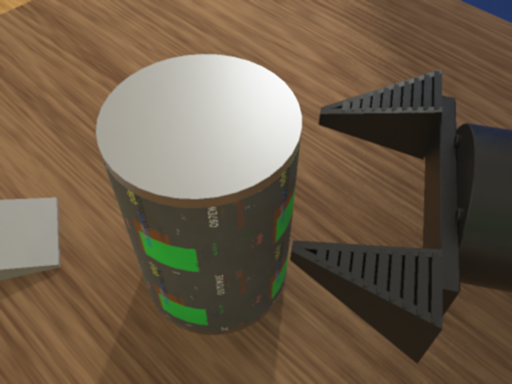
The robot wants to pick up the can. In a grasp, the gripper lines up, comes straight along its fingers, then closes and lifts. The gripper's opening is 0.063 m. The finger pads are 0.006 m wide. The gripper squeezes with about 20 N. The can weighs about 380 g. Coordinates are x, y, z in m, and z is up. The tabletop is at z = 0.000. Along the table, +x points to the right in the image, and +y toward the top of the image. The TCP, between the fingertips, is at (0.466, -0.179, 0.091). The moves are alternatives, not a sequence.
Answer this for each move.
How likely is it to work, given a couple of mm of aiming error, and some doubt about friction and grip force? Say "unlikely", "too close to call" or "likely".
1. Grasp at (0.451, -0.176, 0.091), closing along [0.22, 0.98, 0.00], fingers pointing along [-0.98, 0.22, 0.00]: unlikely
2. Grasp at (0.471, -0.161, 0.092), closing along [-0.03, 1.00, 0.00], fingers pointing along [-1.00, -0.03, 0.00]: unlikely
